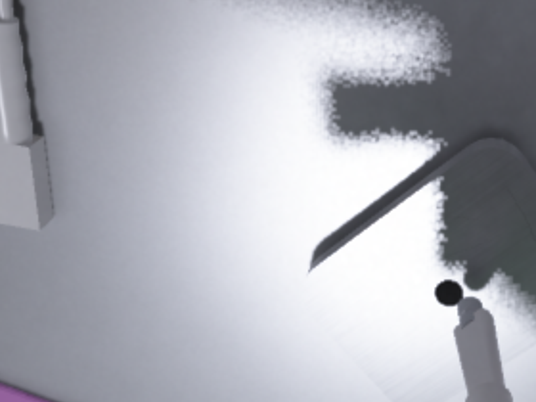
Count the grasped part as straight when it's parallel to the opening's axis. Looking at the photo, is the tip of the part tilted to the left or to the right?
To the left.
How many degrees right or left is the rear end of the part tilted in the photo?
6° right.
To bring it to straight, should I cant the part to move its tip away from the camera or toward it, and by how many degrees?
Tip toward the camera, 4°
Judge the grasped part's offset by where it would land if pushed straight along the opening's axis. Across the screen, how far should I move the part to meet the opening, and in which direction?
4.7 mm to the left
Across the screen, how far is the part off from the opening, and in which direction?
4.7 mm to the right
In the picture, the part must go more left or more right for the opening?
More left
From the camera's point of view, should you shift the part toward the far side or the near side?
The far side
